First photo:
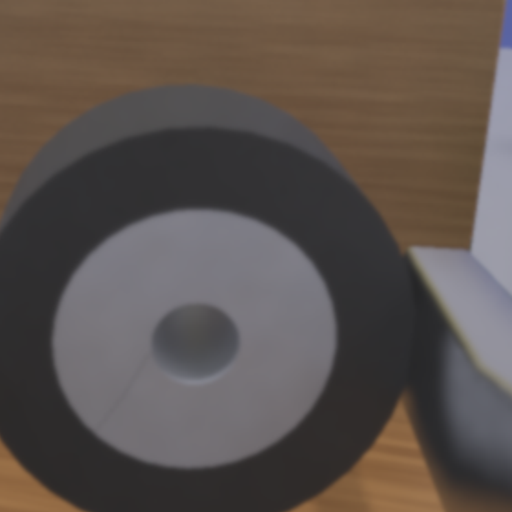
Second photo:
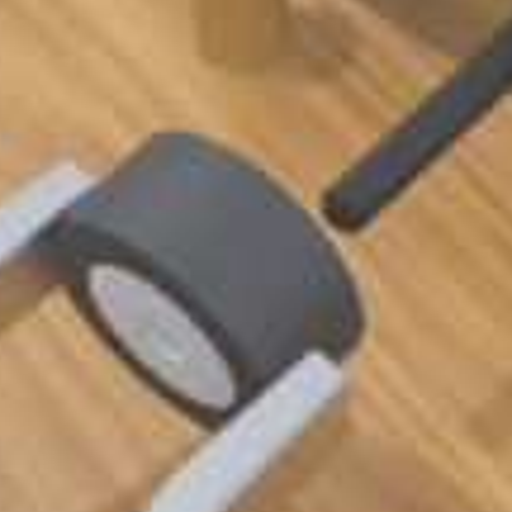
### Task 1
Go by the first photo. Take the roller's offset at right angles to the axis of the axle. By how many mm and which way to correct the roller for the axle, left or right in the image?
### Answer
5.9 mm right
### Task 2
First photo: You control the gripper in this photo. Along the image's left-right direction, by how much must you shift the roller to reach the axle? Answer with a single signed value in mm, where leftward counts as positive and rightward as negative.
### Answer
-5.9 mm
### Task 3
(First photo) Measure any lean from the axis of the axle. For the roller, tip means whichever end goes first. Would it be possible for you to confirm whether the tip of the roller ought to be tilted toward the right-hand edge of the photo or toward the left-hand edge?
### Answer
It ought to be tilted toward the right-hand edge.
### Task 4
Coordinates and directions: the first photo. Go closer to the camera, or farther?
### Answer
Farther.
